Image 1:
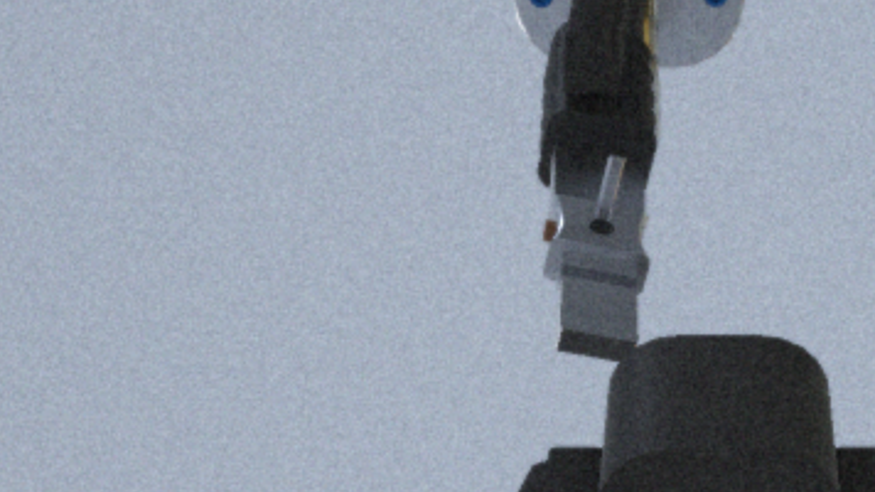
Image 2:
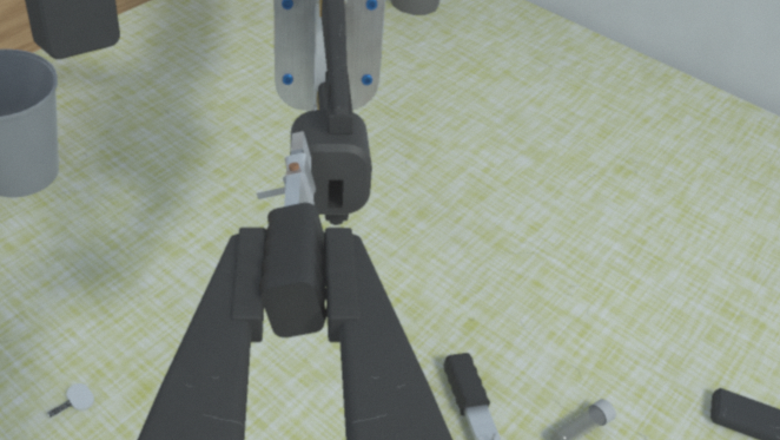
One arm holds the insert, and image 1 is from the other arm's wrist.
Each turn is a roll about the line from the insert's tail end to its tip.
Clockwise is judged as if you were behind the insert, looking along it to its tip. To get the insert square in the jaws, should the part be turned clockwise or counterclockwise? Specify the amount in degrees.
15 degrees clockwise

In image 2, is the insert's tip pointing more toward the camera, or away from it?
Away

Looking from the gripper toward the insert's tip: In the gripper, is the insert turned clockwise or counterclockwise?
Counterclockwise

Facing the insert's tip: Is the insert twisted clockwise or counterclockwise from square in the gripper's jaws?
Clockwise
